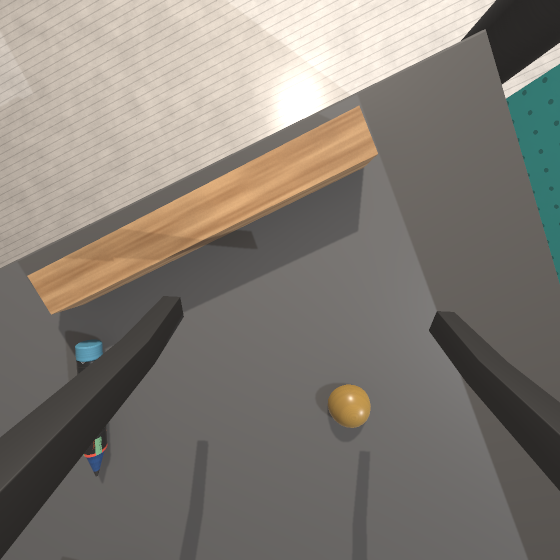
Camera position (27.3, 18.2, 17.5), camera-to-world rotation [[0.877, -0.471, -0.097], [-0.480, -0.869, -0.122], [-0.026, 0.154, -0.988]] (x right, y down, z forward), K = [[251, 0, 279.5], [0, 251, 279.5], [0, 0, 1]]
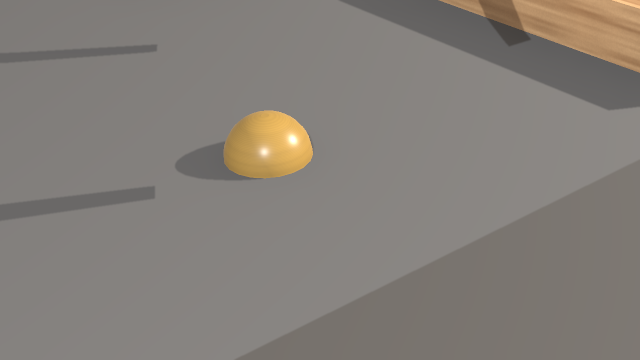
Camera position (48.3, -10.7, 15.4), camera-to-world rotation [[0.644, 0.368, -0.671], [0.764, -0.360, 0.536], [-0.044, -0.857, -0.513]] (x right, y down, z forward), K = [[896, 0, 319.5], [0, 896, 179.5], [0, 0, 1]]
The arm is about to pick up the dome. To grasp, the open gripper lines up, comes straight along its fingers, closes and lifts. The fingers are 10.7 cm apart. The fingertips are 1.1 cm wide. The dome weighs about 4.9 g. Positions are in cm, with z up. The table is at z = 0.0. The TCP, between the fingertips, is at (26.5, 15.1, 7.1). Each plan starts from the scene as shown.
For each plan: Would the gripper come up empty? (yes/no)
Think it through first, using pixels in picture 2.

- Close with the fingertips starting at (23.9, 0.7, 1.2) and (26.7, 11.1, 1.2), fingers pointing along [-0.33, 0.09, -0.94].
Open fingertips: (129, 152) and (409, 84)
Their height above the table: 1.2 cm
Way in: clear.
The fingers overlap it by 0.6 cm from their tips.
They meet a corner or a slope.
That's too steep for friction to hold.
Answer: yes

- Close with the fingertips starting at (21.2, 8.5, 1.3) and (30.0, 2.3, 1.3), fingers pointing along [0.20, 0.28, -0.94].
Open fingertips: (265, 61) and (279, 203)
Their height above the table: 1.3 cm
Way in: clear.
The fingers overlap it by 0.5 cm from their tips.
They meet a corner or a slope.
That's too steep for friction to hold.
Answer: yes
